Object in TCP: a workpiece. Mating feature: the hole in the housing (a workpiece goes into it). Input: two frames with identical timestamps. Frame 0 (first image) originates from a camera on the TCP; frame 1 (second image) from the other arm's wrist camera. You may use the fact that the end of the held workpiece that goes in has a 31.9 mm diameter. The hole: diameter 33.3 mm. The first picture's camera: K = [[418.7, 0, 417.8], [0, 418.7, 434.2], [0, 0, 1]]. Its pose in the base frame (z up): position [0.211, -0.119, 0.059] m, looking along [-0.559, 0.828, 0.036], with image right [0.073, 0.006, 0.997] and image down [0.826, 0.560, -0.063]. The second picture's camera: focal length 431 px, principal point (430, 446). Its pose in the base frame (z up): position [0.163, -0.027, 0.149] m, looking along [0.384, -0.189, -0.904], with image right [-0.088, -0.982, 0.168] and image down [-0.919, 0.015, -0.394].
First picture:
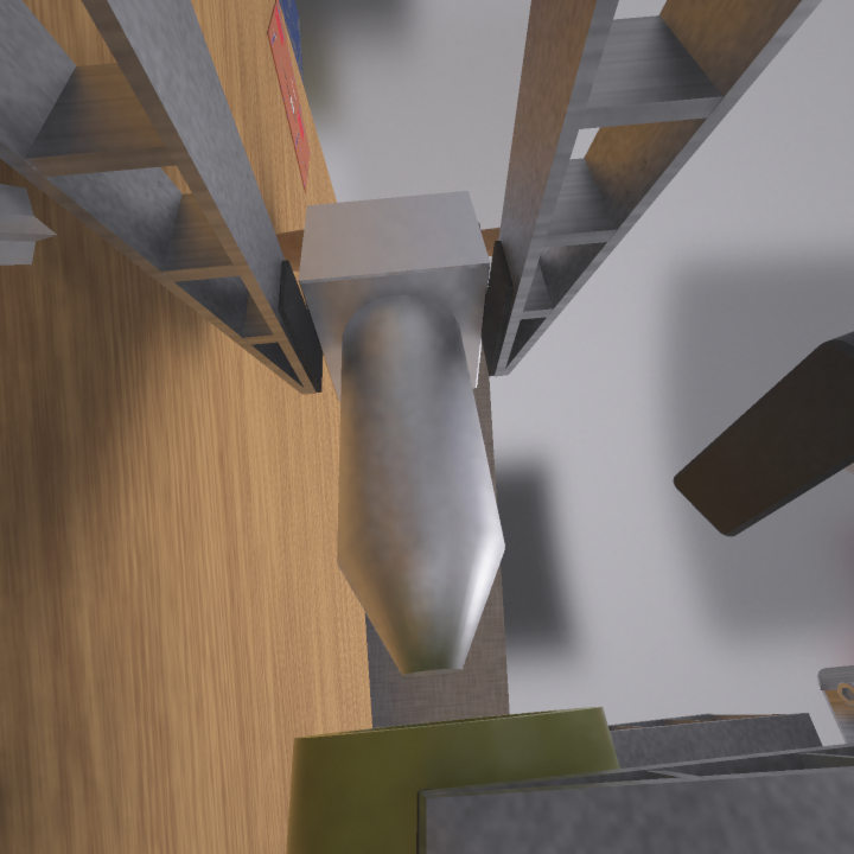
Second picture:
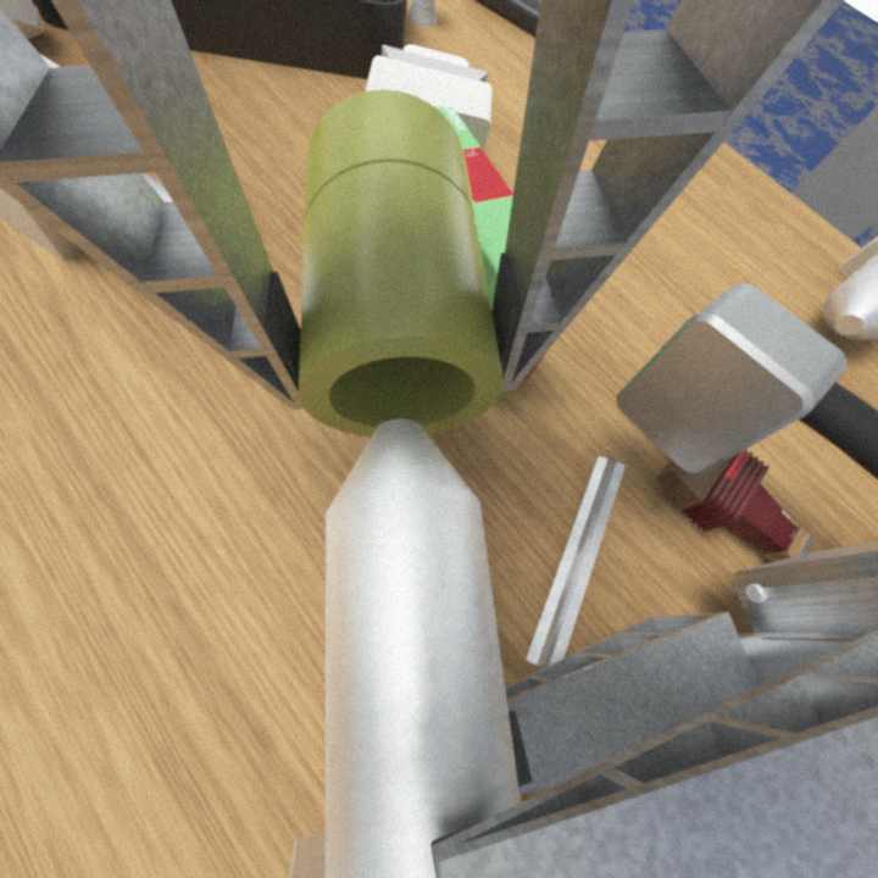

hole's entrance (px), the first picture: (448, 721)
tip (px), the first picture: (432, 672)
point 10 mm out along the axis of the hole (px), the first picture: (440, 649)
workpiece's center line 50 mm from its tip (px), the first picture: (409, 427)
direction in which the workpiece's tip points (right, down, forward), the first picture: [0.09, 0.83, -0.56]
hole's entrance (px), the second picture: (403, 398)
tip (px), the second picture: (398, 428)
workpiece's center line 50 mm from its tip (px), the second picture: (415, 676)
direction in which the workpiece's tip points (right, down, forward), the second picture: [-0.09, -0.92, 0.37]
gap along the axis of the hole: 7 mm
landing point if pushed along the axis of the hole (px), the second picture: (396, 401)
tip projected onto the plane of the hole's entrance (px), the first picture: (436, 722)

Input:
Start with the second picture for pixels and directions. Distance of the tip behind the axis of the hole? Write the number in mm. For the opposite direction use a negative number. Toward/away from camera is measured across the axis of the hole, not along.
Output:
2

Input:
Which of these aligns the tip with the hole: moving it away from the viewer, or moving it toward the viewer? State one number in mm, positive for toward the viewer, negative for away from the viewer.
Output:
2

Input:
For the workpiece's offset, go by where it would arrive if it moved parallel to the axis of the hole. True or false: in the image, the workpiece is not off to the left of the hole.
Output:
False

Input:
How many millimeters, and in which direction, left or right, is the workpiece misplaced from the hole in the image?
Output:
1 mm, left

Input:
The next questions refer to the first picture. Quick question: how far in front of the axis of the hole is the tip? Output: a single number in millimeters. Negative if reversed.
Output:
-1

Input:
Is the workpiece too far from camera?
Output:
Yes
